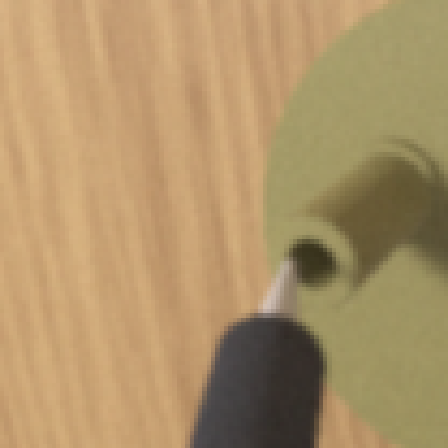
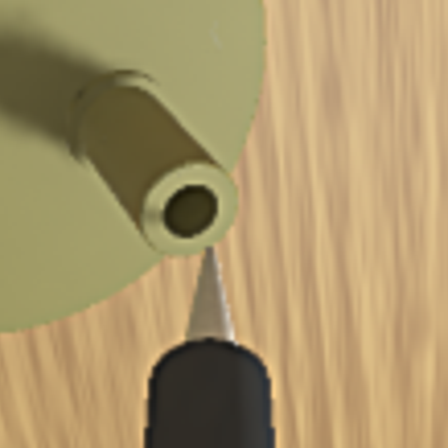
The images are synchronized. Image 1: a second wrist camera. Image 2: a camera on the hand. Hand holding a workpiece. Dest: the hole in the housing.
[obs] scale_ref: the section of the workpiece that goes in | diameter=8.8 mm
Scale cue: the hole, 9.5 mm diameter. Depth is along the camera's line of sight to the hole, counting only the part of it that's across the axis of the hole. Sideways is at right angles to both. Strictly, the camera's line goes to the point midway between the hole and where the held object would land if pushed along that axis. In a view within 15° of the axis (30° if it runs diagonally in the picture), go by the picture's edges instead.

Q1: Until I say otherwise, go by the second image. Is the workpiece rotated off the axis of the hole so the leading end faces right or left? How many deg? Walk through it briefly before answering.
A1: Leading end at (209, 250)
30 mm back along its center line: (209, 366)
If it were straight, that would be at (294, 354)
The difference has a component of 72.8 px left
At about 7.58 px/mm, that's 72.8 / 7.58 = 9.6 mm
Its back end leans asin(9.6 / 30) = 19° that way, so its leading end points right
Answer: right, 19 degrees
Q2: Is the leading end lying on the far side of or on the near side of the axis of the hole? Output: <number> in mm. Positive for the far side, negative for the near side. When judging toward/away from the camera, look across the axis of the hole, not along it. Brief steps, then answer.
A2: The second image: leading end at (209, 250), hole at (190, 211)
The first image: leading end at (290, 264), hole at (311, 264)
Let g be the gap along the axis, d the offset away from the second image's camera, and s the offset to the right in the second image
s ≈ -1.6 mm
In the second image it looks 6.5 mm out along the axis: 0.57 g + 0.82 d + 0.01 s = 6.5
In the first image it looks 2.7 mm out along the axis: 0.58 g - 0.16 d + 0.8 s = 2.7
Solving: g = 7.6 mm, d = 2.7 mm
Answer: +2.7
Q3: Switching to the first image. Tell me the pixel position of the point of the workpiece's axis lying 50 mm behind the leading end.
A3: (259, 421)
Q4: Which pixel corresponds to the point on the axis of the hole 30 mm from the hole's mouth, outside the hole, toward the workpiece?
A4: (224, 341)
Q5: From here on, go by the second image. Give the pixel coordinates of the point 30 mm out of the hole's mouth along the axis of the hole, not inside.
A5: (270, 306)
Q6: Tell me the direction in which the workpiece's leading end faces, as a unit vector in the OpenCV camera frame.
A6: [0.00, -0.31, 0.95]
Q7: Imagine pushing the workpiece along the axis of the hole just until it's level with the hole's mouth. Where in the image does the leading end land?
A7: (191, 228)
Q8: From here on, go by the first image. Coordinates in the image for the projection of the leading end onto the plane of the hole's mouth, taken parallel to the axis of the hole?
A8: (310, 247)
